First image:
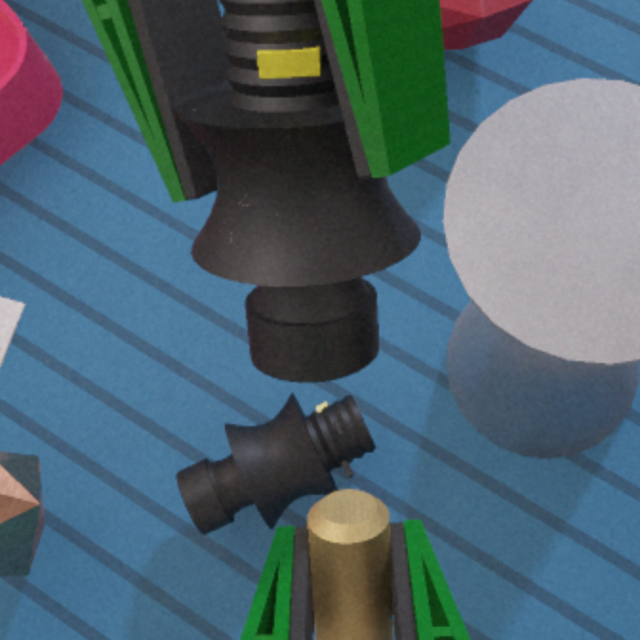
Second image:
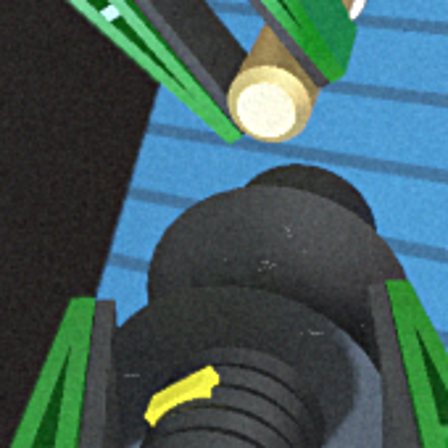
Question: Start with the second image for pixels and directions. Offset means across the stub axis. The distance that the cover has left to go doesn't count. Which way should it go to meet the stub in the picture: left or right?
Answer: Left
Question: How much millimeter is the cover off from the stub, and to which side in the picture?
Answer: 11.8 mm to the right
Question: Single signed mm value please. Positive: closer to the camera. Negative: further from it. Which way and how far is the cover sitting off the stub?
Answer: -2.8
